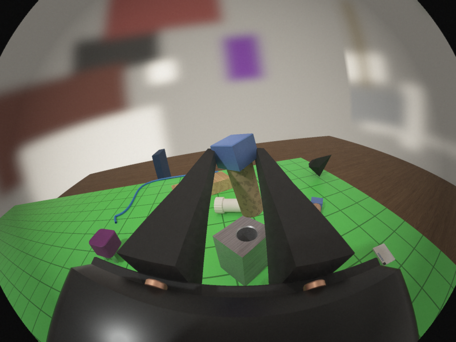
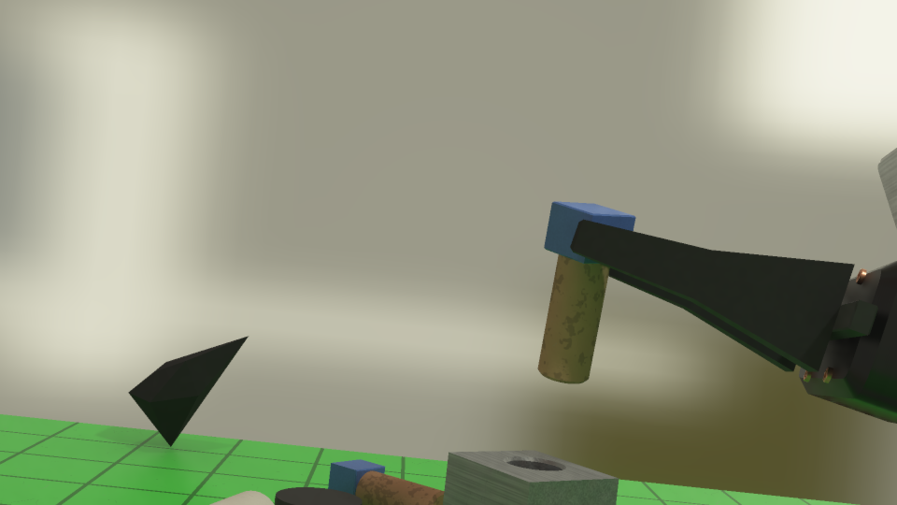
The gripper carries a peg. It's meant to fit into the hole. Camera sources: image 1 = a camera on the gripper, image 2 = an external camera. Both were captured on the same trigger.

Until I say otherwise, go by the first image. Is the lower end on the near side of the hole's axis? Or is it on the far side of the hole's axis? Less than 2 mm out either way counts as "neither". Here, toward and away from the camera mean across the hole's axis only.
Near side

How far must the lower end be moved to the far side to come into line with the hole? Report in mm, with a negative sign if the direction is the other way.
5.7

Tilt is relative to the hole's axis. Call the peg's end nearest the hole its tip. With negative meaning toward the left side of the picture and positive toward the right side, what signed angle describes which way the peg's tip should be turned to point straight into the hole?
-10°

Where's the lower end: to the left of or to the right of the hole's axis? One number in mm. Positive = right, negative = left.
5.9

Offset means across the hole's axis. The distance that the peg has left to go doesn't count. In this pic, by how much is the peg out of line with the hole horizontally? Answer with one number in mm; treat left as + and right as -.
-5.9 mm

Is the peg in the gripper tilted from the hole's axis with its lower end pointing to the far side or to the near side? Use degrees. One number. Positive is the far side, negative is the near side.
5
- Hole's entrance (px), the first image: [246, 233]
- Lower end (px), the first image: [252, 210]
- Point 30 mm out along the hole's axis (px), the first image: [245, 207]
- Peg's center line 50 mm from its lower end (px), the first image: [235, 152]
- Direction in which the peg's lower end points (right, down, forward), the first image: [0.29, 0.86, 0.41]
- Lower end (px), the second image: [562, 376]
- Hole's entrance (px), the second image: [534, 463]
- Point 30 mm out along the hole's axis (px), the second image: [544, 376]
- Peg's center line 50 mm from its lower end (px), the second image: [588, 235]
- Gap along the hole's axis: 30.2 mm
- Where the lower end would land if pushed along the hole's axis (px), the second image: [552, 463]
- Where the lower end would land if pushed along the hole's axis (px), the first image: [253, 237]

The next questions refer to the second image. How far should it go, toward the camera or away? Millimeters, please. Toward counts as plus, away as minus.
+5.4 mm

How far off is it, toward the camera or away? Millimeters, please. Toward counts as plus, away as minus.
-5.4 mm

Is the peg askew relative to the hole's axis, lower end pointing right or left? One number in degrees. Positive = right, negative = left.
-4
